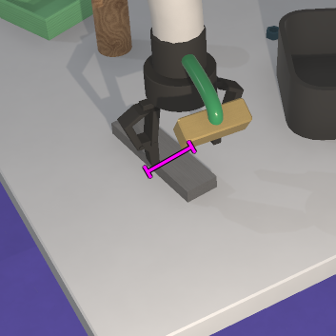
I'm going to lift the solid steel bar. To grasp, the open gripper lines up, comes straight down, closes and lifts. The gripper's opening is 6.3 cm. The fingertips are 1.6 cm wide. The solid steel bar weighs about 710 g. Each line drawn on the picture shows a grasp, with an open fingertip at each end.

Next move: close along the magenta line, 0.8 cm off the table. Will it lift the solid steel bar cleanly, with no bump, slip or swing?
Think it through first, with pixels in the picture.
Open fingertips: (147, 171) and (191, 146)
Way in: clear.
The fingers overlap it by 0.8 cm from their tips.
Width at the pads: 3.9 cm
Once gripped, the pads press on it head-on.
Weight: about 710 g
Center of mass: (162, 153), 1.3 cm horizontally from the middle of where it's gripped
The pads can hold that.
Answer: Yes.
